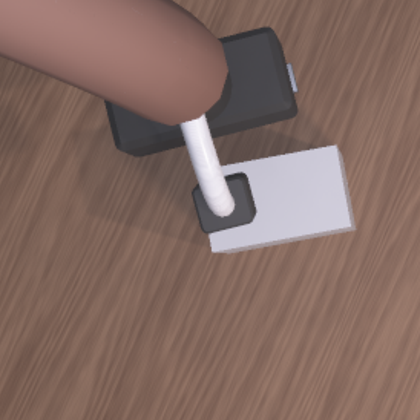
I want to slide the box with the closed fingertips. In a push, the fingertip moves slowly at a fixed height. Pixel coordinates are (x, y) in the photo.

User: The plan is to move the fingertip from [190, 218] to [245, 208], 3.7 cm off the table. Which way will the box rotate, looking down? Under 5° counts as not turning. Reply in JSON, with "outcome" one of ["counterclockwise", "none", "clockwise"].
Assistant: {"outcome": "none"}
